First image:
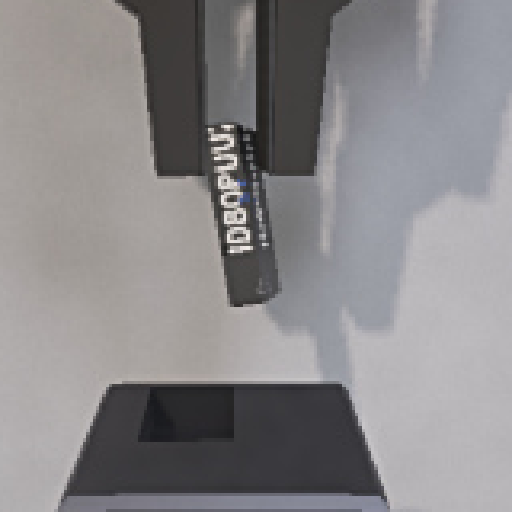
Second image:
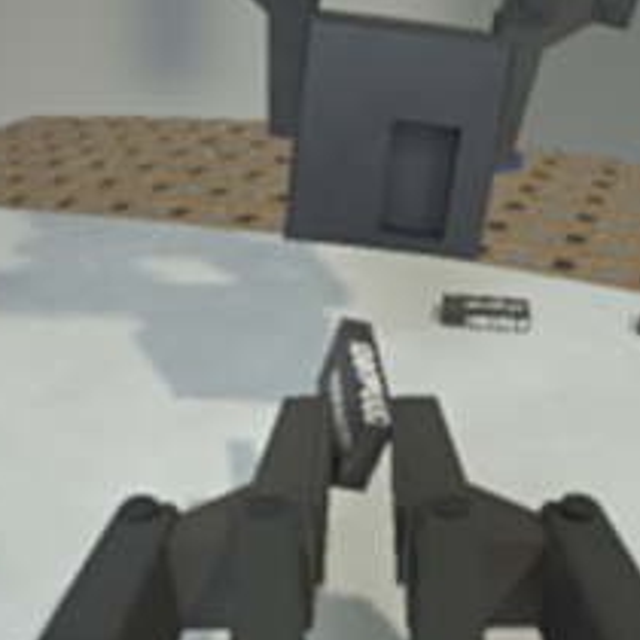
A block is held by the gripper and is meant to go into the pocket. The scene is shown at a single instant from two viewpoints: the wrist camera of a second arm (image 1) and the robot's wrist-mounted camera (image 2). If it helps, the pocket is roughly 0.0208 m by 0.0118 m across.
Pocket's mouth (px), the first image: (189, 411)
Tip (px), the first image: (256, 301)
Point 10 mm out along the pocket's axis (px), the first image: (187, 339)
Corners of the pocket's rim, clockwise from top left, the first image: (151, 387), (234, 386), (234, 440), (136, 441)
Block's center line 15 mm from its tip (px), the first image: (242, 211)
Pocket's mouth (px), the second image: (418, 180)
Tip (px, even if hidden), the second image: (342, 351)
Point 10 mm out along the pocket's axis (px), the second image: (421, 194)
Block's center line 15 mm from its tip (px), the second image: (352, 402)
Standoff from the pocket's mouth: 8 mm
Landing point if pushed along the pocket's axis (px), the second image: (344, 332)
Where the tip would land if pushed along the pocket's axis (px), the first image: (256, 349)
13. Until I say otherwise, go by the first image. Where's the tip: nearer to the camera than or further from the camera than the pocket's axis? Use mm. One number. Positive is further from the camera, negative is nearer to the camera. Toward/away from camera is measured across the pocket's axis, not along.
30
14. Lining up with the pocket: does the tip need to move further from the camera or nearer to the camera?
Nearer
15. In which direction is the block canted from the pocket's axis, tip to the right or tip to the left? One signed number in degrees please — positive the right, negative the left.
9
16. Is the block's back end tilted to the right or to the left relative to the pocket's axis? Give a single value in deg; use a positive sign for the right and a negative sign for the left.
-9
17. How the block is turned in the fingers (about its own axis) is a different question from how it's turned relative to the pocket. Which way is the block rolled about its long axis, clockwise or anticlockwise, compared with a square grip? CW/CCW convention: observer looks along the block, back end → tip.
Clockwise
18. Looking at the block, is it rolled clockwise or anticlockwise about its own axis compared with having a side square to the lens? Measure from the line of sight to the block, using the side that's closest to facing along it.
Clockwise
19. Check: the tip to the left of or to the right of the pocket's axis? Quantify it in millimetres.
10 mm right
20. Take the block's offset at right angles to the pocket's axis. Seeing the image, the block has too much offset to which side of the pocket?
The right
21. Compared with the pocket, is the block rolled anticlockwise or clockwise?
Clockwise
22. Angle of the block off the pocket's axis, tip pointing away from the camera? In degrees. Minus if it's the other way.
-8
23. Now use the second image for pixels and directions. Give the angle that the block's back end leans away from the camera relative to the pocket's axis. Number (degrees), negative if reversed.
10
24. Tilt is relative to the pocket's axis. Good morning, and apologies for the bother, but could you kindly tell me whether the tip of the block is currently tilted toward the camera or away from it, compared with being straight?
Toward
